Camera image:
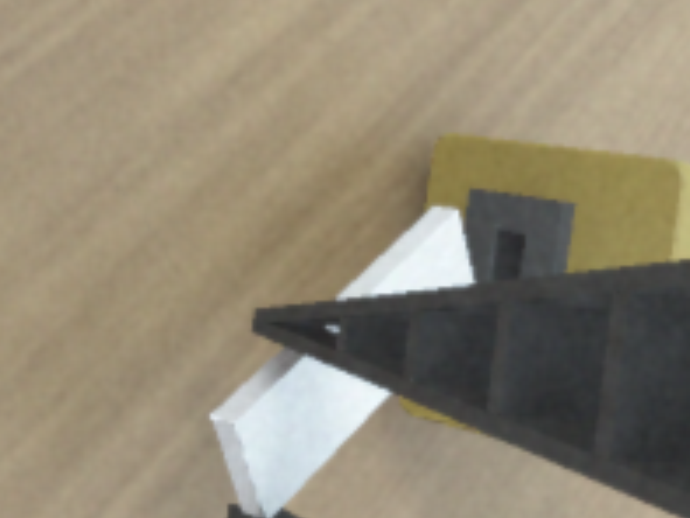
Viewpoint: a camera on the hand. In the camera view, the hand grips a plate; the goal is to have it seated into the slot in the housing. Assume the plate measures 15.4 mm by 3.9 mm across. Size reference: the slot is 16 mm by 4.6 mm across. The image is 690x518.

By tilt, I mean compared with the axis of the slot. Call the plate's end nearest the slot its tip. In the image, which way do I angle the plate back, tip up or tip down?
Tip down

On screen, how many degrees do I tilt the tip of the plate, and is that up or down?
33.6°, down

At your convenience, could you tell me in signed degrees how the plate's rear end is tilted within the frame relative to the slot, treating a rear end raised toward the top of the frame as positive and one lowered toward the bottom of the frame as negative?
-33.6°

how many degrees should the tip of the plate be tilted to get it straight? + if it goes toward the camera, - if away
-6.6°

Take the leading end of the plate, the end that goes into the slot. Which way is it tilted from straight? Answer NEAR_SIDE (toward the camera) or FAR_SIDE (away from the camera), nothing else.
NEAR_SIDE

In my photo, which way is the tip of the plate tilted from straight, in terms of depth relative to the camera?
Toward the camera

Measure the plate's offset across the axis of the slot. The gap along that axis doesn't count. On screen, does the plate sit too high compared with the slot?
Yes

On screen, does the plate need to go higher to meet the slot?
No
